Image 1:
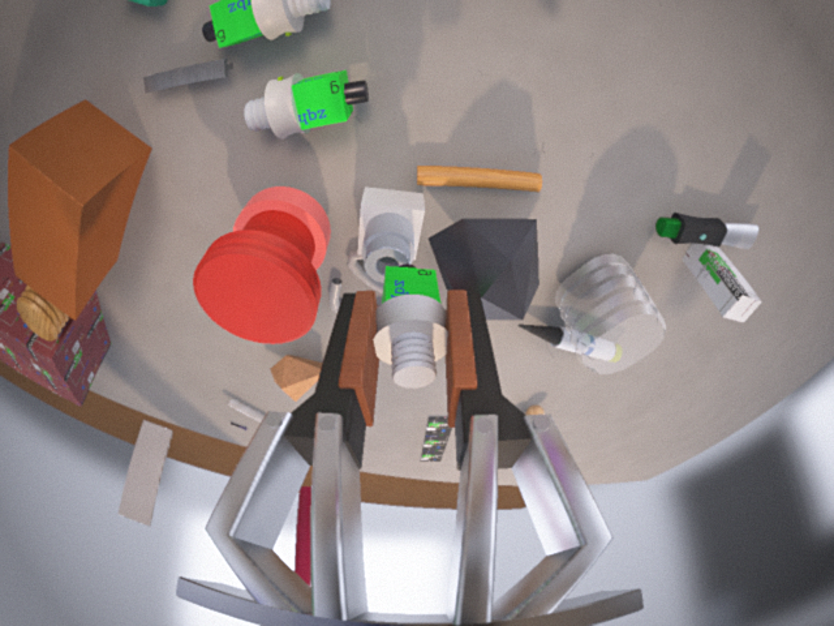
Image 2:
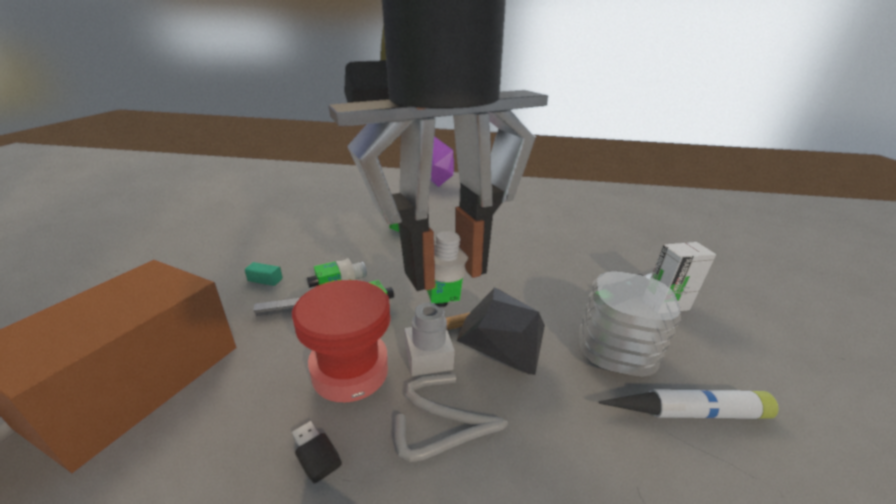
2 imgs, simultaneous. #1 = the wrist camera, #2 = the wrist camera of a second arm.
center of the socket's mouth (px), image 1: [387, 266]
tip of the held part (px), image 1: [406, 272]
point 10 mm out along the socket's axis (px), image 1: [386, 281]
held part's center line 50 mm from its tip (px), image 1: [414, 373]
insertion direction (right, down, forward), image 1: [-0.04, -0.74, 0.67]
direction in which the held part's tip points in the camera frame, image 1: [-0.09, -0.75, 0.66]
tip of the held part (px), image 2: [441, 303]
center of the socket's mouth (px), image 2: [429, 310]
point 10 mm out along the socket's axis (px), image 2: [429, 299]
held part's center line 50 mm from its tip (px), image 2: [447, 238]
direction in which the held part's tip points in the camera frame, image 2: [-0.08, 0.85, 0.52]
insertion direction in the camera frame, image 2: [-0.04, 0.85, 0.52]
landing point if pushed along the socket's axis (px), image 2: [440, 308]
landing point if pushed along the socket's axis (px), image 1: [406, 265]
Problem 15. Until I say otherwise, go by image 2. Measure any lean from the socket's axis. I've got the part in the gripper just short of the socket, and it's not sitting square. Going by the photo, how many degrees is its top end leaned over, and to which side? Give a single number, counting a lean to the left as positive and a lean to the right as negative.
-3°
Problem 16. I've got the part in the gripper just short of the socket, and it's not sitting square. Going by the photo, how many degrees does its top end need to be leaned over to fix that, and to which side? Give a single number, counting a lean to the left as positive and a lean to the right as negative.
3°
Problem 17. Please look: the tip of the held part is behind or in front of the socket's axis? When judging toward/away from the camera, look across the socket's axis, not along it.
behind
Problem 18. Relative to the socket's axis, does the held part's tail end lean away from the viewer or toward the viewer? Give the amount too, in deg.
0°
